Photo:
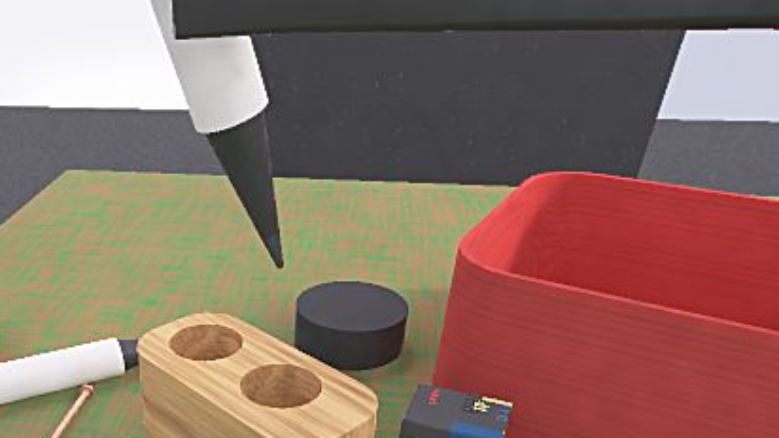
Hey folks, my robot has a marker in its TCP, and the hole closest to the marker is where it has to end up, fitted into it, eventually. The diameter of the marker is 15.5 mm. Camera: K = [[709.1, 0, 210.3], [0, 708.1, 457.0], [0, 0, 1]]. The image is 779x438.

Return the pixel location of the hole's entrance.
[280, 385]
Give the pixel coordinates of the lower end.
[280, 267]
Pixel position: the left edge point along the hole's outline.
[239, 384]
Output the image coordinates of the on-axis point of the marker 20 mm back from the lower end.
[254, 186]
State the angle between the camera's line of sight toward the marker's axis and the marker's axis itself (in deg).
63°
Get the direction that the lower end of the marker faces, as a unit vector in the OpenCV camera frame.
[0.34, 0.70, 0.63]
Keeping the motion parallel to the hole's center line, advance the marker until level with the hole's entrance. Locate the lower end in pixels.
[276, 376]
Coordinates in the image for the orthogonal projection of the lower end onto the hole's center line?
[285, 274]
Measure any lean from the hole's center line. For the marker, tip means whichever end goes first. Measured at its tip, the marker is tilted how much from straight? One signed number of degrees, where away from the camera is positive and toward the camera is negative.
+5°
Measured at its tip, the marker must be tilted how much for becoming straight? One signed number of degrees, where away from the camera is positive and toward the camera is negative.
-5°
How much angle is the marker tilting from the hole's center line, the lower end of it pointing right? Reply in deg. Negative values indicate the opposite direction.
18
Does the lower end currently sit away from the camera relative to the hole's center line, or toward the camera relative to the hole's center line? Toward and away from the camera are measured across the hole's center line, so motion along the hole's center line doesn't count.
away
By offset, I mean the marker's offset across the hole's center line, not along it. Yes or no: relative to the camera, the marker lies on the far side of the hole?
Yes
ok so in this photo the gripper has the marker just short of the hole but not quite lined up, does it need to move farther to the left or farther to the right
farther to the right
